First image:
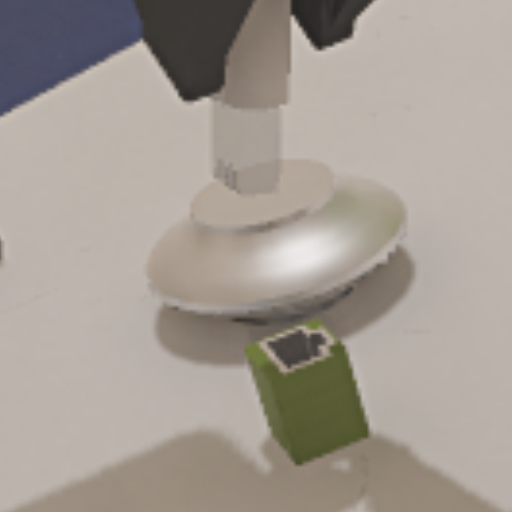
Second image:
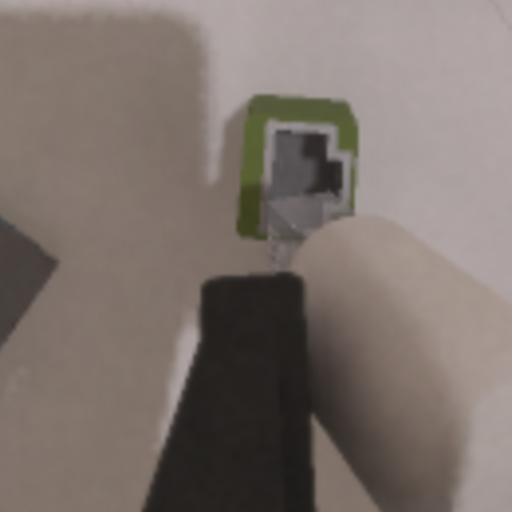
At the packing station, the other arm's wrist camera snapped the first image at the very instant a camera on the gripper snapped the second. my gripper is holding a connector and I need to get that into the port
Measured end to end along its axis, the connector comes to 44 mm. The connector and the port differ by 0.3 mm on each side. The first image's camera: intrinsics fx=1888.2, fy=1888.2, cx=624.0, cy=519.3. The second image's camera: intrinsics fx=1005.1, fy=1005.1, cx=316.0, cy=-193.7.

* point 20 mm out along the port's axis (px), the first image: (264,250)
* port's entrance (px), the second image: (298,179)
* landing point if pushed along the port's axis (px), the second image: (297,180)
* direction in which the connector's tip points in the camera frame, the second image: [-0.32, 0.11, 0.94]
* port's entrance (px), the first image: (294,348)
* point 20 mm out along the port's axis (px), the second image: (299,219)
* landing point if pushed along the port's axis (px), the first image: (294,349)
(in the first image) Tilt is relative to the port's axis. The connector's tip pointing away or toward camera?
toward
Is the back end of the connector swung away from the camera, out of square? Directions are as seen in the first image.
Yes
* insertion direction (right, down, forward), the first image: [0.16, 0.80, 0.57]
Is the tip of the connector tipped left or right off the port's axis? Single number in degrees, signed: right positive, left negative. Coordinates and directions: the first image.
-17
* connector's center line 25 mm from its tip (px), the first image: (245,37)
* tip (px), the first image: (243,184)
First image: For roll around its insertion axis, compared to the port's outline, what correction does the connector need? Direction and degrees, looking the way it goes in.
Clockwise 7°
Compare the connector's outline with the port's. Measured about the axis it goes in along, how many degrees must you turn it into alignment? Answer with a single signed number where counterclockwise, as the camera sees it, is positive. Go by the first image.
-7 degrees
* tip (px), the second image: (300,256)
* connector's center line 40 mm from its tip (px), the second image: (501,460)
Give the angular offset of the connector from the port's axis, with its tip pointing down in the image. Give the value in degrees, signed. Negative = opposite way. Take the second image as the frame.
-1
